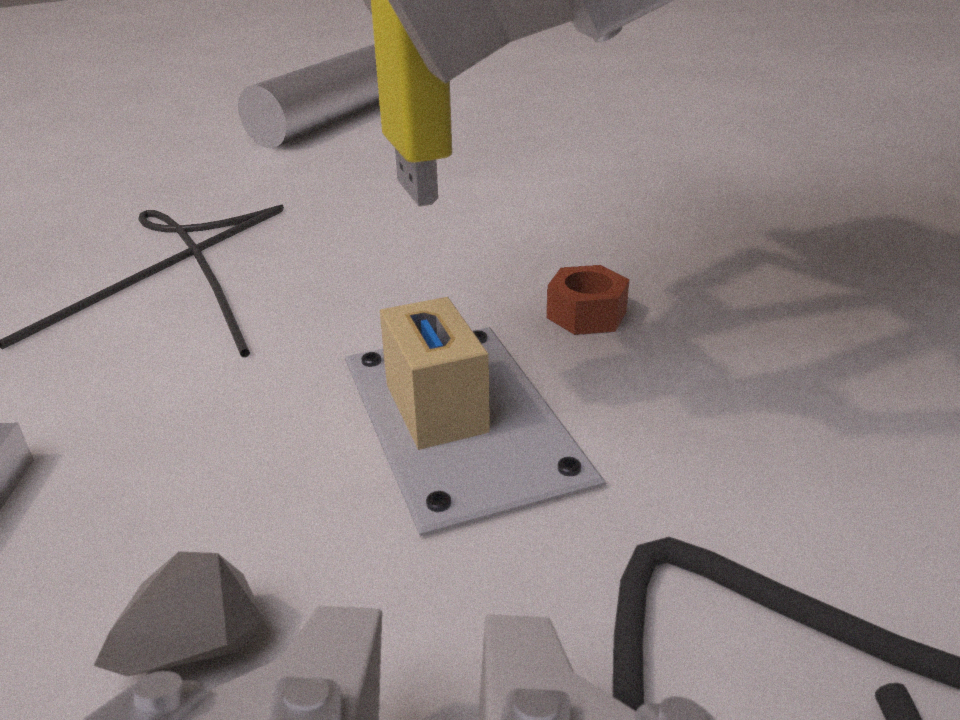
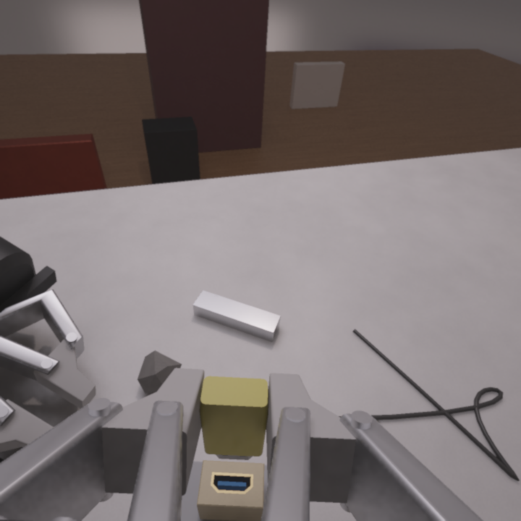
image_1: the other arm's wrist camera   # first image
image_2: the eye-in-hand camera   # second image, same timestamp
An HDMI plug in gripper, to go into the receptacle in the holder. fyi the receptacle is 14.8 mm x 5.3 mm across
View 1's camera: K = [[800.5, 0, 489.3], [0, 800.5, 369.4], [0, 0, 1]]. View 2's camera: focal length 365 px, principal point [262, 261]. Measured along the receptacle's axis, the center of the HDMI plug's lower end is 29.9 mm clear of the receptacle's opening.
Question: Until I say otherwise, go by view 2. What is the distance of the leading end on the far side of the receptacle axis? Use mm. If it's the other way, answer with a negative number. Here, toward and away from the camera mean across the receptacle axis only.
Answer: +0.6

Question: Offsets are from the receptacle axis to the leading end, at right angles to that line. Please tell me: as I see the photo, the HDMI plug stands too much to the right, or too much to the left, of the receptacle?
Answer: Too much to the right

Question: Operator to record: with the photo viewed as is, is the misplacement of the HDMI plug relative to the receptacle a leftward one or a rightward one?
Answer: Rightward

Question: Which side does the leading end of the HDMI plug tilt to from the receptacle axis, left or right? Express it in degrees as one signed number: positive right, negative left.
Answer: 0

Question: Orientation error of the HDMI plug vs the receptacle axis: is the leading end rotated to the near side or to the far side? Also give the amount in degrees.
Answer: 0°
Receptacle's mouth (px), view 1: [431, 329]
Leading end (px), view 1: [419, 192]
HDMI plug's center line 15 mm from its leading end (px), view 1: [414, 112]
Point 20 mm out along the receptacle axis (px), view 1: [426, 241]
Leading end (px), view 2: [234, 452]
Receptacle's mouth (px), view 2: [231, 483]
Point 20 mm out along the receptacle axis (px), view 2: [231, 465]
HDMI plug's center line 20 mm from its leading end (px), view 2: [234, 427]
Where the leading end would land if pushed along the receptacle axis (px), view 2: [234, 481]
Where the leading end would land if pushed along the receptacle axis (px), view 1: [427, 328]
